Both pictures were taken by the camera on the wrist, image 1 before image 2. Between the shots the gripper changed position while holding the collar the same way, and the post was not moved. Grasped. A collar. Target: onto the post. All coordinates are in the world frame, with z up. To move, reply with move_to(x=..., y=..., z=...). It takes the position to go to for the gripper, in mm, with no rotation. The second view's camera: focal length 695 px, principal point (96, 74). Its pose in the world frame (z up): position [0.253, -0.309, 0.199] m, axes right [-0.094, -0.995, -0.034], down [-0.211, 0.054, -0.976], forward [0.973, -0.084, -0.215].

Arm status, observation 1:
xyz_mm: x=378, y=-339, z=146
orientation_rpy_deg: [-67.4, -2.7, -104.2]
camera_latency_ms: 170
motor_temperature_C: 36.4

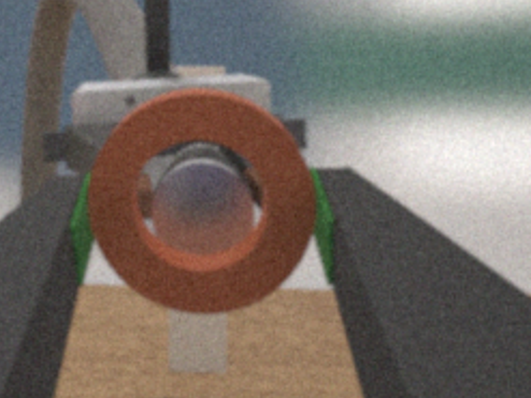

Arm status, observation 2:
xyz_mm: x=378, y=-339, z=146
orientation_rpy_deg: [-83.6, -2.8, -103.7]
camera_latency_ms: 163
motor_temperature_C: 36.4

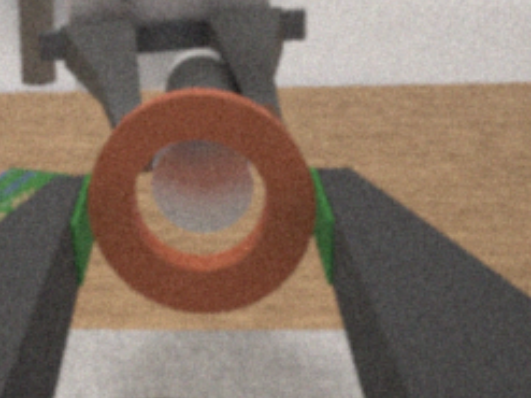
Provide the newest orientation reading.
[-83.6, -2.8, -103.7]
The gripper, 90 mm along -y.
move_to(x=378, y=-429, z=146)
